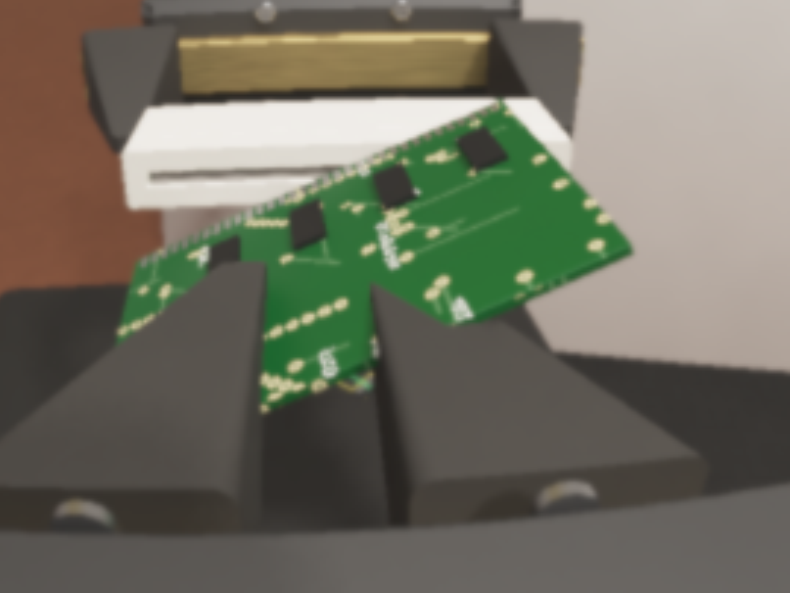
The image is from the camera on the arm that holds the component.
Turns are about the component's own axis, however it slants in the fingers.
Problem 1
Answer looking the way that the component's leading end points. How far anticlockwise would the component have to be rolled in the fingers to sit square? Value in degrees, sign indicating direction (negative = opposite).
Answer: -23
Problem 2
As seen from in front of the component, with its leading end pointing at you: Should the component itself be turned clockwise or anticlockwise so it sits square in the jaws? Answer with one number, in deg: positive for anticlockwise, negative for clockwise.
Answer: +23
